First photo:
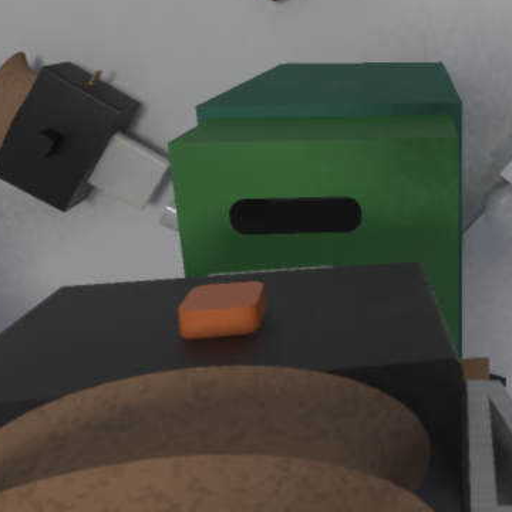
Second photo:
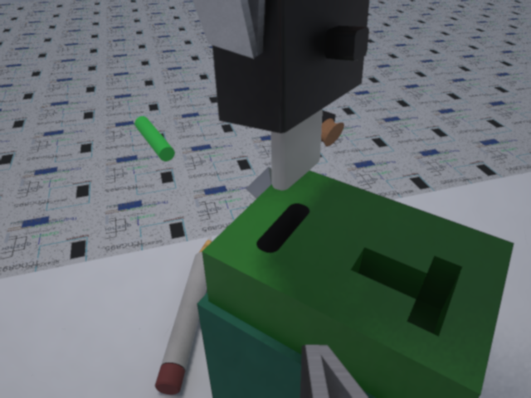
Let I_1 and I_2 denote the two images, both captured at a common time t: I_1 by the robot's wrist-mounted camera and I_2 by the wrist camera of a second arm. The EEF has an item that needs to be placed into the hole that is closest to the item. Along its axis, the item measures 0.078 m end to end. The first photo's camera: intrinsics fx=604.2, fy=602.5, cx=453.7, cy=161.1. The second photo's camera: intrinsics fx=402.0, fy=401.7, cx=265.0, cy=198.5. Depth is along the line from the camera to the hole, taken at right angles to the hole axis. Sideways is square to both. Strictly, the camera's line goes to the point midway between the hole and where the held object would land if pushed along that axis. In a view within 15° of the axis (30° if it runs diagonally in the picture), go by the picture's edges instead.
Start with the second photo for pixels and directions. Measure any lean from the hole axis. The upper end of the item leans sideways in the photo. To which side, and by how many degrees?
Left, 3°
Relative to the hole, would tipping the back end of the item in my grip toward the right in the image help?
Yes
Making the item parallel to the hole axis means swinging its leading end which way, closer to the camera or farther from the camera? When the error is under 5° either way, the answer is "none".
farther
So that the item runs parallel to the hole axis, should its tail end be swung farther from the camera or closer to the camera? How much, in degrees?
8° closer
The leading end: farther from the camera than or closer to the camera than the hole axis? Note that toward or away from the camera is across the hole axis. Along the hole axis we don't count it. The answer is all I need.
closer
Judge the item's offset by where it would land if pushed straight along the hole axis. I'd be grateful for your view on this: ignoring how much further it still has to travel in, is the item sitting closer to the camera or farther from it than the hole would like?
closer
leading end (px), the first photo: (271, 282)
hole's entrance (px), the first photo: (296, 215)
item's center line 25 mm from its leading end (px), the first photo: (254, 332)
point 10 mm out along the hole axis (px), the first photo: (288, 230)
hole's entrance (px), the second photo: (284, 226)
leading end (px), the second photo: (297, 173)
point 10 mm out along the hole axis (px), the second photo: (285, 207)
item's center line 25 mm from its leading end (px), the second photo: (298, 105)
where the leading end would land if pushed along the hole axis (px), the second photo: (293, 230)
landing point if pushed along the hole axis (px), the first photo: (296, 231)
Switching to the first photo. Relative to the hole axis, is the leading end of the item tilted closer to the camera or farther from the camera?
farther
